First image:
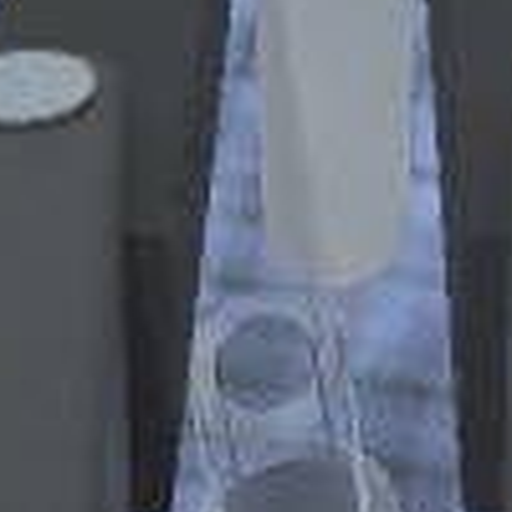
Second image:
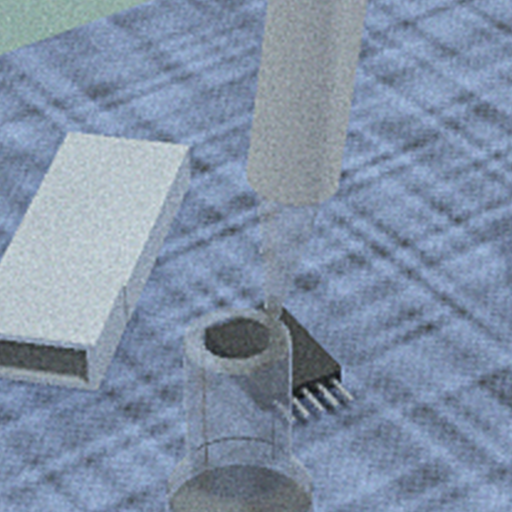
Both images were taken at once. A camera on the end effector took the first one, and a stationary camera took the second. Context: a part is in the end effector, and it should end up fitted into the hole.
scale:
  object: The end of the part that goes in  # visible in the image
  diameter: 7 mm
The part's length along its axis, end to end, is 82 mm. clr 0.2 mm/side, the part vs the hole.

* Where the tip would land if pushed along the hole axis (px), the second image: (272, 318)
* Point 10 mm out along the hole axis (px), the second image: (235, 259)
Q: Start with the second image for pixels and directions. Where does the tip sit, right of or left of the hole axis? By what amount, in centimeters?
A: Right, 0.38 cm
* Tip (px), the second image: (272, 316)
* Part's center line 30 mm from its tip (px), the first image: (334, 96)
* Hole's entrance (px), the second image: (236, 337)
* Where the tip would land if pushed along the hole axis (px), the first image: (337, 365)
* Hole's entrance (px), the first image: (265, 361)
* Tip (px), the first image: (336, 363)
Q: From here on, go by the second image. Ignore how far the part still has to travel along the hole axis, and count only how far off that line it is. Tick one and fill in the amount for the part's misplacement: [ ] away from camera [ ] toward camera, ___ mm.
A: Away from camera, 3.4 mm
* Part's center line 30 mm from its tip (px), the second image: (308, 67)
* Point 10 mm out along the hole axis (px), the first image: (249, 269)
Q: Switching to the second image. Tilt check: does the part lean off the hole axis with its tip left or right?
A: Left
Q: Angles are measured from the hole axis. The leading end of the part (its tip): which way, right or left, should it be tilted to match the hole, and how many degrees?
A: Right, 7°
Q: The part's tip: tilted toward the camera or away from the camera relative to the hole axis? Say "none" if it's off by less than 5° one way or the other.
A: none
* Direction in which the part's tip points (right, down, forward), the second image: [-0.10, 0.78, 0.62]
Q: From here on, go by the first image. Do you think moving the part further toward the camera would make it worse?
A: Yes
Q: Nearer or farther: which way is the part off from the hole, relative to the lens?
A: Nearer
